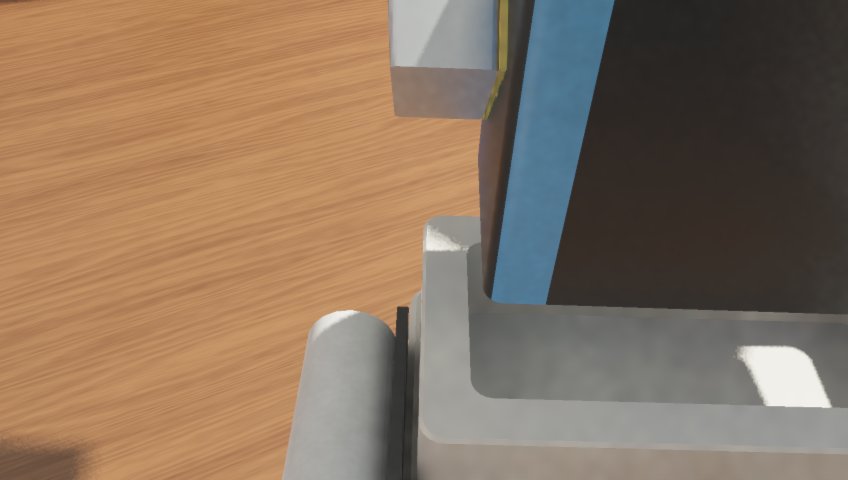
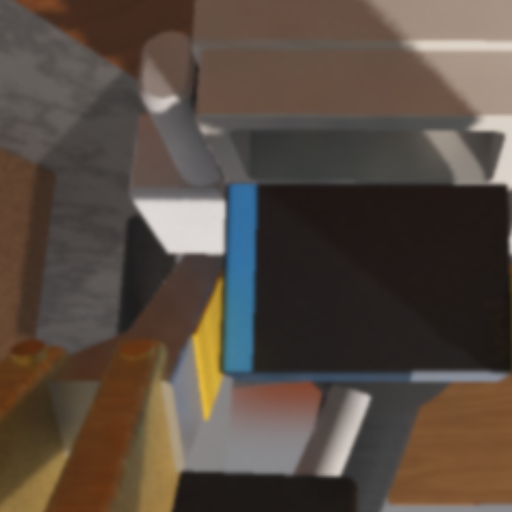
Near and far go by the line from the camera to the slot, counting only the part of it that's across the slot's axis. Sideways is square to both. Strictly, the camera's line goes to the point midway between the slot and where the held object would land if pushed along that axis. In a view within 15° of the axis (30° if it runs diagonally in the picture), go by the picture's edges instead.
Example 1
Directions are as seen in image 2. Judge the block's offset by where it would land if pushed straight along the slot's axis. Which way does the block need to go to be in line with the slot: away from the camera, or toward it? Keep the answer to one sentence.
It needs to go away from the camera.
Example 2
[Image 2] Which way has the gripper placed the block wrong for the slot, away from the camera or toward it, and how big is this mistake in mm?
Toward the camera, 3.2 mm.
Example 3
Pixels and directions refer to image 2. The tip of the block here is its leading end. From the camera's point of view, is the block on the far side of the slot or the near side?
The near side
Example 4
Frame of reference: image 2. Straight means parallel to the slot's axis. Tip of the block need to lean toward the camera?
No
